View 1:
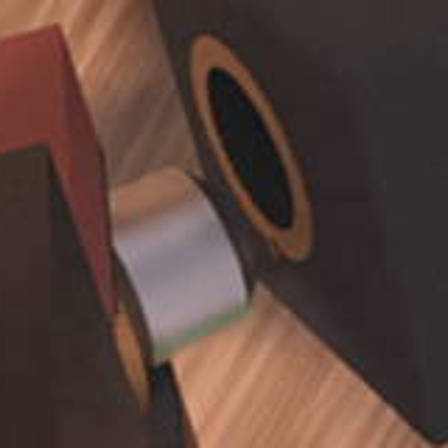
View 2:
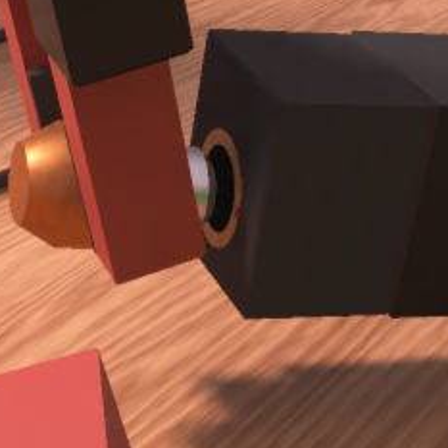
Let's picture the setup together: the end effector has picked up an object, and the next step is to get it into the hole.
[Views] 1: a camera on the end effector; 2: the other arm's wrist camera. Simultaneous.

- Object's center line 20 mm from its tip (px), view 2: (101, 186)
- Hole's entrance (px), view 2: (218, 188)
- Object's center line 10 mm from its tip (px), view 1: (129, 280)
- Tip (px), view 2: (205, 191)
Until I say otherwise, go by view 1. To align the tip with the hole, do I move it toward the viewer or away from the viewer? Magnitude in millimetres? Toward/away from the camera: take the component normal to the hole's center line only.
1 mm toward
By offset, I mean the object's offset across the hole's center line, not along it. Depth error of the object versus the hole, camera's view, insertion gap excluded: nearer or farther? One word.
farther
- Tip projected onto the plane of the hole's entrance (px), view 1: (275, 213)
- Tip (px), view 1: (226, 236)
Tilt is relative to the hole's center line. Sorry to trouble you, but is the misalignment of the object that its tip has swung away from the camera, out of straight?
Yes
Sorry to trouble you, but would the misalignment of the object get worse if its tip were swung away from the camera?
Yes
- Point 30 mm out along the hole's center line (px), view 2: (65, 188)
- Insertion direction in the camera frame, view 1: [0.88, -0.41, 0.25]
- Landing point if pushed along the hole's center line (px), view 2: (231, 190)
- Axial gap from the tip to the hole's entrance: 5 mm
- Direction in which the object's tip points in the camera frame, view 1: [0.87, -0.39, 0.30]
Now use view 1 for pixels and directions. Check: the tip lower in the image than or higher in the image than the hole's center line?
Lower
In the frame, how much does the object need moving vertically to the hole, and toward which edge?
6 mm, toward the top edge
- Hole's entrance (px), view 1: (249, 149)
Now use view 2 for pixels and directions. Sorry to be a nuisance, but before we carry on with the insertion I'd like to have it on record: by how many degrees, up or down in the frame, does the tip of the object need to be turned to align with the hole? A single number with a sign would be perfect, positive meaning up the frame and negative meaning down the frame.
+2°
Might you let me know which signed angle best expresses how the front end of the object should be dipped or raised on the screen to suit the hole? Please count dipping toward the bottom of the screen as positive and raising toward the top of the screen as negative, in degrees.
-2°
